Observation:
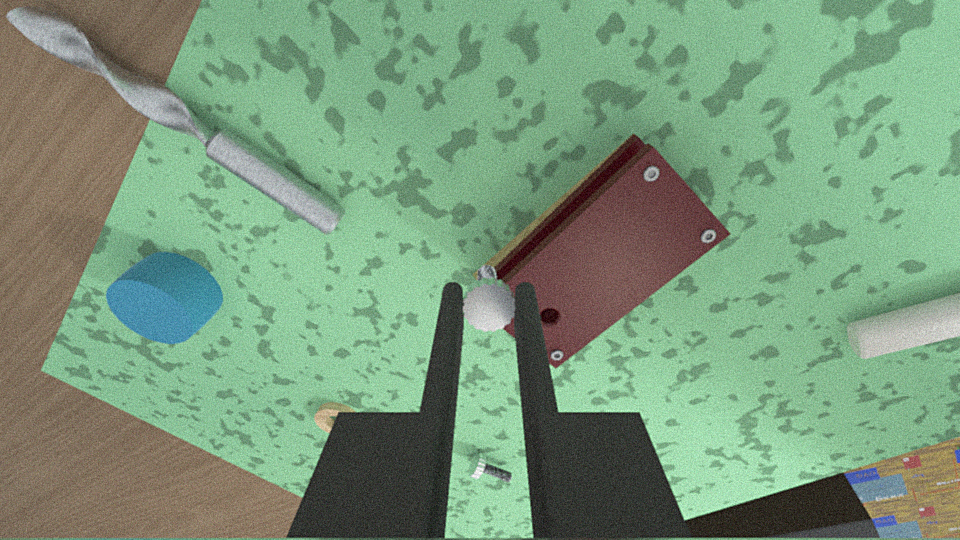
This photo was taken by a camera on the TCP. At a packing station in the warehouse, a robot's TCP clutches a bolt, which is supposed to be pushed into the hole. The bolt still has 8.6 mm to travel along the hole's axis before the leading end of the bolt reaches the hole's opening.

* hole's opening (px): (549, 317)
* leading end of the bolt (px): (486, 273)
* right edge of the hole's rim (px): (558, 316)
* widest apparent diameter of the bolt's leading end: 18 px
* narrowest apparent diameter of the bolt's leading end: 17 px
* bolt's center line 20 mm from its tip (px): (488, 300)
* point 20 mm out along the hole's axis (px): (557, 352)
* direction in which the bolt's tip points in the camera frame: [-0.04, -0.38, 0.92]
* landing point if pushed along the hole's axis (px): (486, 260)

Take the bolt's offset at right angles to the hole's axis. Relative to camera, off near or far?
Near

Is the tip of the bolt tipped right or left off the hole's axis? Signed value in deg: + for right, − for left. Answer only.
-3

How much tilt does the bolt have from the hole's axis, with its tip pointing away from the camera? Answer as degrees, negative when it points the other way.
7
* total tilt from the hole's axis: 7°
